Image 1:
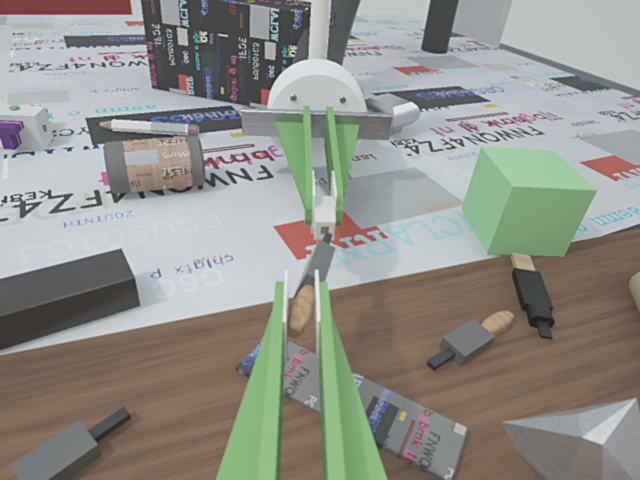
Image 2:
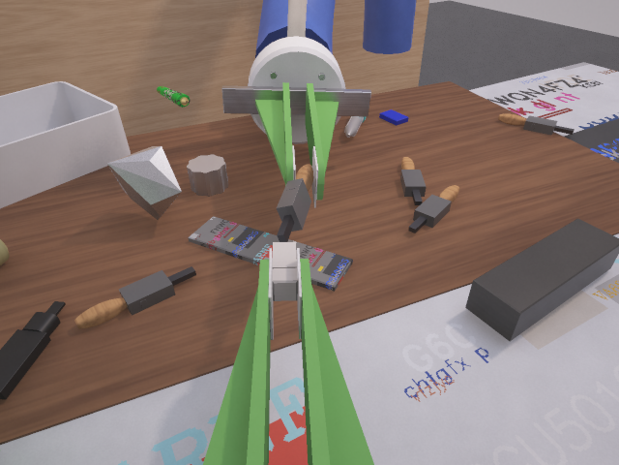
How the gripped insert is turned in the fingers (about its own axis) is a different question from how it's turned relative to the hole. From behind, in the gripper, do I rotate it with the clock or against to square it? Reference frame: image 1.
against

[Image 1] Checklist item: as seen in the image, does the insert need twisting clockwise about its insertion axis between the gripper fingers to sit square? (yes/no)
No

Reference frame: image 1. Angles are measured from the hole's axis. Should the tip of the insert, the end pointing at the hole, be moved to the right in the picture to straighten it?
No

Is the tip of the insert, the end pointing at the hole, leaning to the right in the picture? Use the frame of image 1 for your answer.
Yes

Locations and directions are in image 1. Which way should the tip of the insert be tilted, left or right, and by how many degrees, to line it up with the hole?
Left, 14 degrees

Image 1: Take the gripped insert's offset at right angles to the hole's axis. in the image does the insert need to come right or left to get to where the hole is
left

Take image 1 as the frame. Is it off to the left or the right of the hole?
right

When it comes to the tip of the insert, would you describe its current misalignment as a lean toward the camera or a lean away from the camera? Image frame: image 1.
Away

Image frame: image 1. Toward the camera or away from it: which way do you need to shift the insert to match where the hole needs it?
Away

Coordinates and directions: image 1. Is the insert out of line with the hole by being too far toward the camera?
Yes

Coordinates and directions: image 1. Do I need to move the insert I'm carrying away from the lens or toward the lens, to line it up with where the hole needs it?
I need to move it away from the lens.
